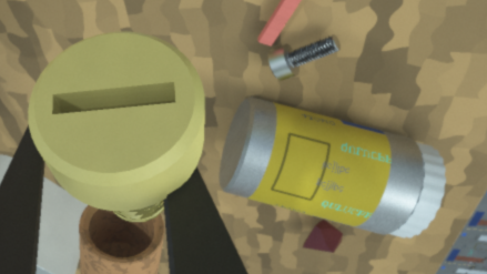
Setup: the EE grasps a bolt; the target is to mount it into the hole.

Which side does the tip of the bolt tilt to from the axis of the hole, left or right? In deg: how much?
right, 8 degrees

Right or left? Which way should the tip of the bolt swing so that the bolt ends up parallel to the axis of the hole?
left

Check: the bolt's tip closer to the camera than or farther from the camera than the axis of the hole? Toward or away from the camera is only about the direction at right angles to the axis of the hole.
farther

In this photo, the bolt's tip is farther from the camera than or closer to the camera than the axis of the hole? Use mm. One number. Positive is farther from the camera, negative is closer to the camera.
+2.6

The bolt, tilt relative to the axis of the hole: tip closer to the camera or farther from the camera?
farther

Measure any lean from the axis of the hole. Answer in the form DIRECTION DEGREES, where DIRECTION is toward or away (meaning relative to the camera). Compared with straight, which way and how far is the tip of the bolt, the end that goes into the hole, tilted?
away 17

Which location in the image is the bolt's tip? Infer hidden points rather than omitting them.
(137, 191)

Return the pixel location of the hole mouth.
(121, 225)

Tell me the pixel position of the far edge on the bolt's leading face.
(138, 164)

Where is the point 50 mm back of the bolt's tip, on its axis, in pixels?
(116, 110)

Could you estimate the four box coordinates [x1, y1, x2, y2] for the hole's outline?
[88, 198, 154, 254]

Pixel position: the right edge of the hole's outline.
(154, 228)

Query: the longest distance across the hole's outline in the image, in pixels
66 px

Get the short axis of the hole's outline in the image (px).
56 px

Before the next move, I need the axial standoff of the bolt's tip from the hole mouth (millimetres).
14.8 mm

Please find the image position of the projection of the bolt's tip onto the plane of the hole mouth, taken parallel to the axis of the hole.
(135, 219)
